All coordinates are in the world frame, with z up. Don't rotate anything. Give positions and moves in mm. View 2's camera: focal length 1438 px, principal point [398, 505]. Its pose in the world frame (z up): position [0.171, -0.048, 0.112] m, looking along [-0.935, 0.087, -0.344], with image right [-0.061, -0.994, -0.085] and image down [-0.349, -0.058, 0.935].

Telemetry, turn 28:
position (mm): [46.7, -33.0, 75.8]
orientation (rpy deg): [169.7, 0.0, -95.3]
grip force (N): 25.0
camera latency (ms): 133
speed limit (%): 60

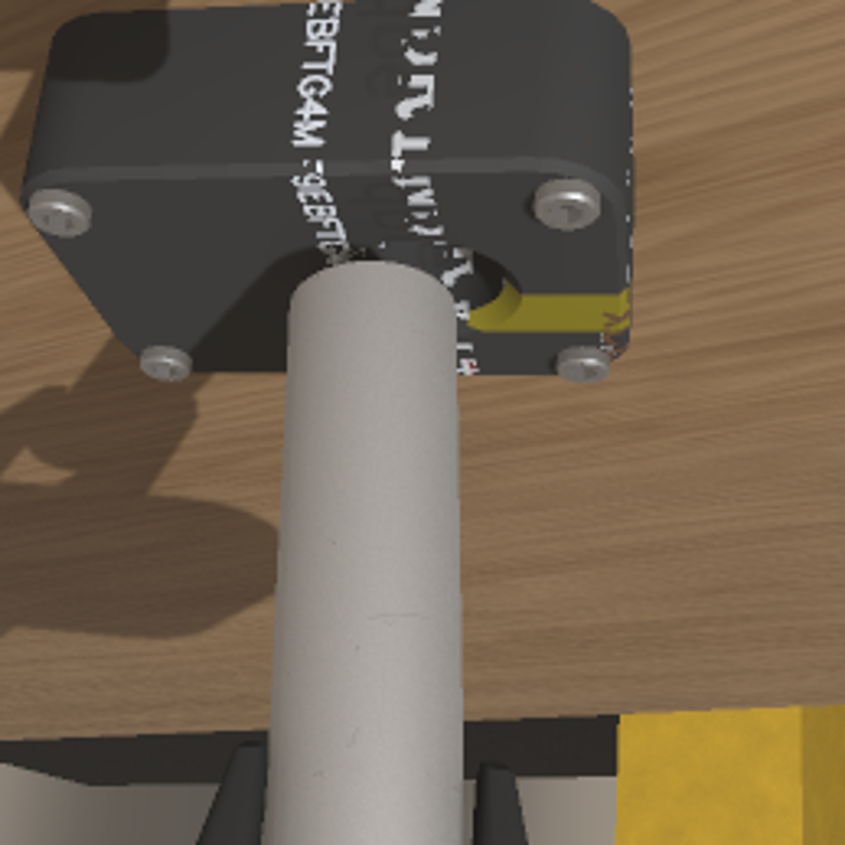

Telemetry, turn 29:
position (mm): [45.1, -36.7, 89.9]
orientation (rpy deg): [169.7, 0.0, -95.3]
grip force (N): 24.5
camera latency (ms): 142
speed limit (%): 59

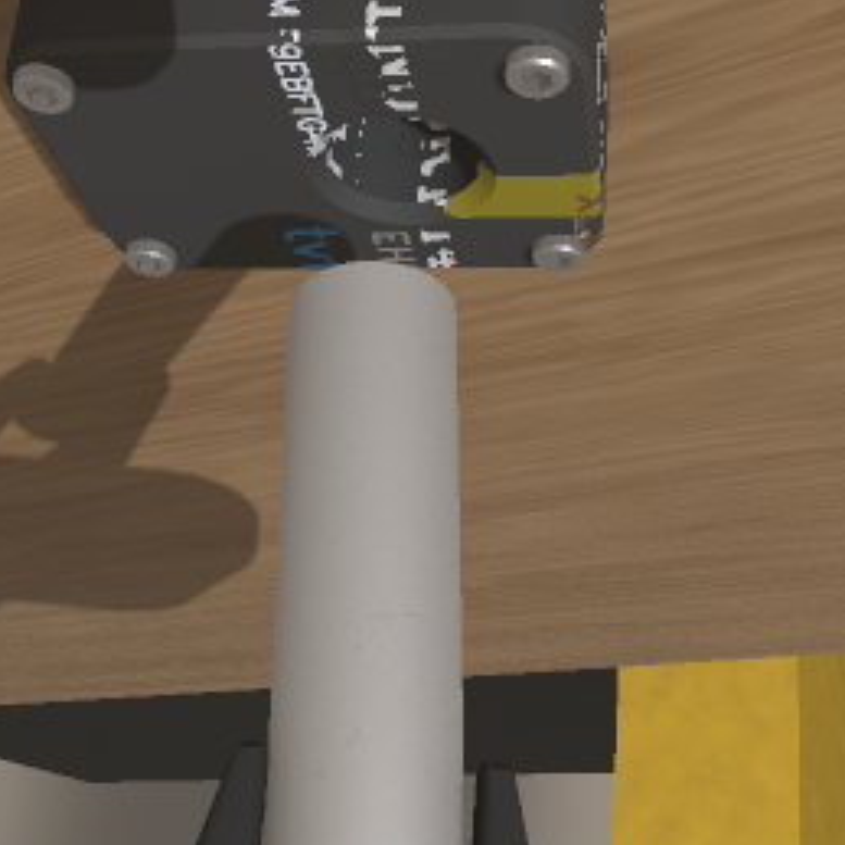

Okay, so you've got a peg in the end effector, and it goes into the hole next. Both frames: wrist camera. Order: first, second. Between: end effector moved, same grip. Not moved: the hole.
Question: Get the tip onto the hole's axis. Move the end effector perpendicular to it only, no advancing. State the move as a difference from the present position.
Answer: [-6.2, -0.9, 0.0]
